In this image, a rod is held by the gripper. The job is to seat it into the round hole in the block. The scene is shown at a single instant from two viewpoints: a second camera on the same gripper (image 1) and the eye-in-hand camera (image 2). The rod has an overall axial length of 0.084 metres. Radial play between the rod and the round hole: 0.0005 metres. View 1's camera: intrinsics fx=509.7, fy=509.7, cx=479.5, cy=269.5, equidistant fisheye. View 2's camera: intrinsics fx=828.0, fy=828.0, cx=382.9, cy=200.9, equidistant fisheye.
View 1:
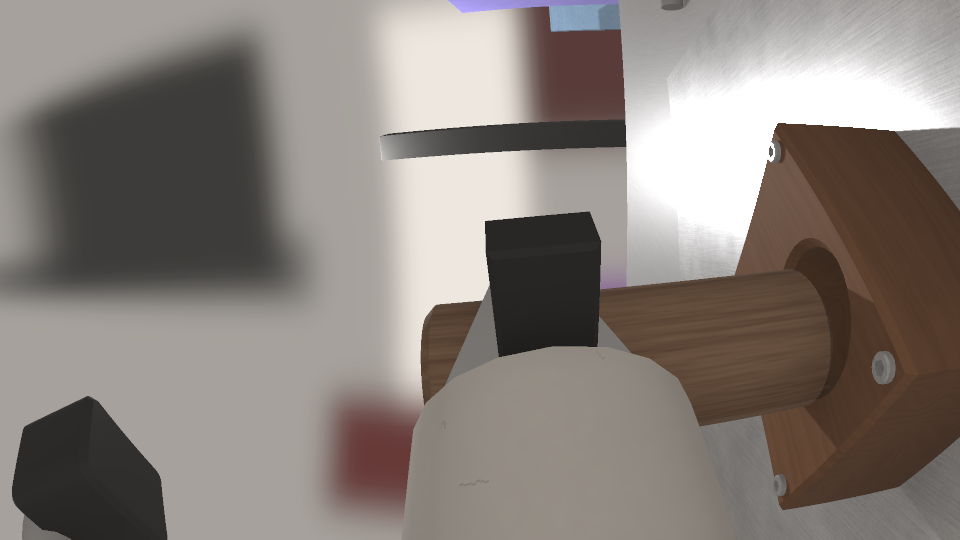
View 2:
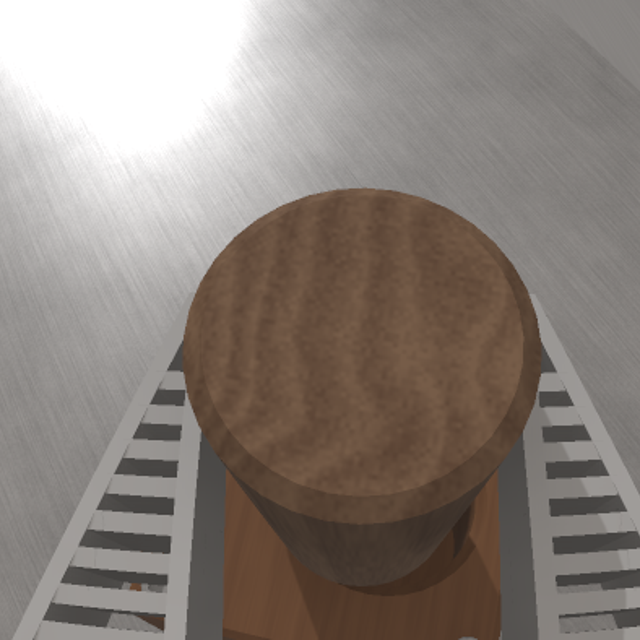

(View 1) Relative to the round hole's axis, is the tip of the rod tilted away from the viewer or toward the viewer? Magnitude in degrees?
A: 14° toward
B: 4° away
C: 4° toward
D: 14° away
B

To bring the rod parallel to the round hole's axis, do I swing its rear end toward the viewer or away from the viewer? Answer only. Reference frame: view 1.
away

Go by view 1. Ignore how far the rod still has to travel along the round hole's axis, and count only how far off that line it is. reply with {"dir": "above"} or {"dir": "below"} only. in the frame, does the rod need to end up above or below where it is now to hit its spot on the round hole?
{"dir": "above"}

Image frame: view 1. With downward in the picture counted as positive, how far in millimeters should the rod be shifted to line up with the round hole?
-4.0 mm

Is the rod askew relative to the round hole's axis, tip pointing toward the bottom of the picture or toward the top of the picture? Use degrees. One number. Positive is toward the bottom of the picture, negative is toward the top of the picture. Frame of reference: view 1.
-4

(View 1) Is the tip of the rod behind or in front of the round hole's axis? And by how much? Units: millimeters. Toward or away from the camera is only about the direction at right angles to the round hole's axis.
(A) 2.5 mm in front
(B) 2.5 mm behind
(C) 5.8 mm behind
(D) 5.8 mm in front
B

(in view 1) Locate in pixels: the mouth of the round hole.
(809,318)

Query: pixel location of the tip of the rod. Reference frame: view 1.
(799,337)

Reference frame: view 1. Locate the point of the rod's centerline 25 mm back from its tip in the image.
(705,351)

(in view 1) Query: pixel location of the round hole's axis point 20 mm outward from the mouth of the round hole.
(732,323)

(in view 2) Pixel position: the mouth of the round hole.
(387,498)

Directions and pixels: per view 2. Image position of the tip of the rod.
(361,500)

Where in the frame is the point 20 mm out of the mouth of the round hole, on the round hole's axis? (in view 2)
(391,465)

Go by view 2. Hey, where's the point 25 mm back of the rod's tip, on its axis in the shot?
(361,473)

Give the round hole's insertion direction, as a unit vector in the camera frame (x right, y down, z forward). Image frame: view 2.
[-0.03, 0.59, 0.81]

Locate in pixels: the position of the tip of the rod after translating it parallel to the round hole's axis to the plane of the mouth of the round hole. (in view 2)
(361,502)

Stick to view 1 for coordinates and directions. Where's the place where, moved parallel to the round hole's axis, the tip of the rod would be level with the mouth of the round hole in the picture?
(805,336)
